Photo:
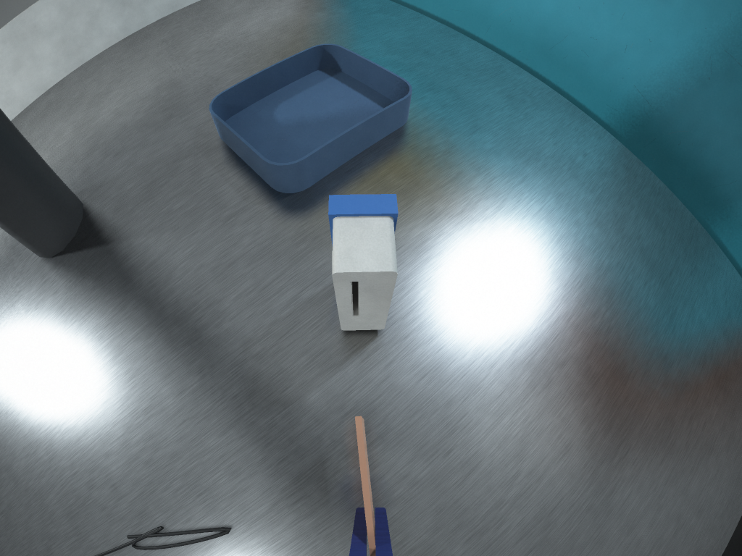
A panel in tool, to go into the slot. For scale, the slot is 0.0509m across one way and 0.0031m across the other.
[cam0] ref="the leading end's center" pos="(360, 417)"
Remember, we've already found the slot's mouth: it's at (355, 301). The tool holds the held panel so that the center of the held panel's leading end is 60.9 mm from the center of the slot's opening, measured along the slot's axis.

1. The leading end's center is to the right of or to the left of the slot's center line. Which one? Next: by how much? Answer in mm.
1 mm right

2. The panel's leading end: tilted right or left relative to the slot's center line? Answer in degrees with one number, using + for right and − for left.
-3.7

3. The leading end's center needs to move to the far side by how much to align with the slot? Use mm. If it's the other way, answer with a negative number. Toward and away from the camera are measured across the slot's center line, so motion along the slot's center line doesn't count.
5

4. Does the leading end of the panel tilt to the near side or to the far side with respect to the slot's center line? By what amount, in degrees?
0.1° to the far side

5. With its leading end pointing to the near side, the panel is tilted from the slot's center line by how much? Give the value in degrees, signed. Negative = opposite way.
-0.1

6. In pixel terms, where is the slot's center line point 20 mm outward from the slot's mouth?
(356, 337)

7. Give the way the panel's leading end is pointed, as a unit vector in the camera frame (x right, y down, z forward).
[-0.10, -0.91, 0.41]

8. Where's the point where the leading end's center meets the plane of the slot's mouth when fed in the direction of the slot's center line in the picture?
(356, 297)
